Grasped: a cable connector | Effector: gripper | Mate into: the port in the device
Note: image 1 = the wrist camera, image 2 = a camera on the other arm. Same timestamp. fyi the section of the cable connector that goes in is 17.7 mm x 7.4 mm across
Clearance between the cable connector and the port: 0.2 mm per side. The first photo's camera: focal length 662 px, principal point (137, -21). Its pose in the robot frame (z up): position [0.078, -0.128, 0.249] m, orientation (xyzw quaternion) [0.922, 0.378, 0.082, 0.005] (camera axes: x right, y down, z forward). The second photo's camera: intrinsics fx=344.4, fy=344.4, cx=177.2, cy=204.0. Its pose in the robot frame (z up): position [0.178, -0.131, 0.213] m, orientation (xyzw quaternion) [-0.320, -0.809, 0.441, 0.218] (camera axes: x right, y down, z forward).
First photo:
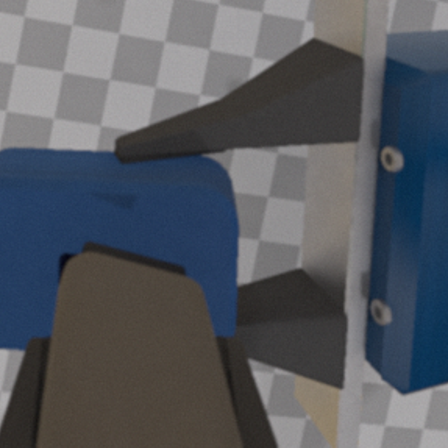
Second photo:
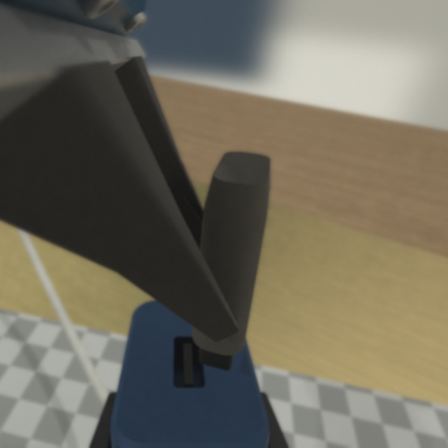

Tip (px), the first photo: (130, 273)
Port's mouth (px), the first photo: (107, 275)
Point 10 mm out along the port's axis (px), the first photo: (100, 308)
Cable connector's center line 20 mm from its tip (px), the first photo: (134, 351)
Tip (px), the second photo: (220, 338)
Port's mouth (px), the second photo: (188, 359)
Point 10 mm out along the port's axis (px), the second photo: (188, 328)
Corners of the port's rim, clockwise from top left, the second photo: (173, 336), (200, 336), (205, 388), (173, 388)
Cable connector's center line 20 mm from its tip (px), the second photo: (229, 270)
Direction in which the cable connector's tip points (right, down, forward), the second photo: [-0.05, 0.90, 0.42]
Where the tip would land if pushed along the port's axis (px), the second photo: (218, 374)
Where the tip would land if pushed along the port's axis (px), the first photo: (134, 238)
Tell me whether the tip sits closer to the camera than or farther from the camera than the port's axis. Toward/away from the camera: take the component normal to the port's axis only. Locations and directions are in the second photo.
Closer
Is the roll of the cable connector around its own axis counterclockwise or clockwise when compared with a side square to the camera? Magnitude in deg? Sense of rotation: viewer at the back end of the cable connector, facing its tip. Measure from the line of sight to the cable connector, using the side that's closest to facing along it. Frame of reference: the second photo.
4° clockwise
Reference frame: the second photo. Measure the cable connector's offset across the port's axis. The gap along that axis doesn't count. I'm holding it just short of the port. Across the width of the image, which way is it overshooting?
To the right.
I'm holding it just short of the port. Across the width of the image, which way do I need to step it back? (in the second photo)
To the left.
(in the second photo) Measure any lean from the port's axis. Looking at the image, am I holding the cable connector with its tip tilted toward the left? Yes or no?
Yes
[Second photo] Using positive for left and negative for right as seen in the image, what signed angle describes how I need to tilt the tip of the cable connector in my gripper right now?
-3°
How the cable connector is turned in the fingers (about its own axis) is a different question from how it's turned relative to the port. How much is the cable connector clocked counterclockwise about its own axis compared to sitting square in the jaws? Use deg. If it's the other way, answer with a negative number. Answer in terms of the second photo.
-16
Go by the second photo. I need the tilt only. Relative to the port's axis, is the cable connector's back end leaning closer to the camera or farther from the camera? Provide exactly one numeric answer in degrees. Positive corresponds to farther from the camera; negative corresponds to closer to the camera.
-6
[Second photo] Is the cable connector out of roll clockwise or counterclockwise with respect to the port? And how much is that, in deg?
16° clockwise
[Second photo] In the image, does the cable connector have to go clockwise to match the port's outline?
No.
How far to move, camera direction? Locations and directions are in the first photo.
8.2 mm away from the camera.
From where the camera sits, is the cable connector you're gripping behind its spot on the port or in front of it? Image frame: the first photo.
In front
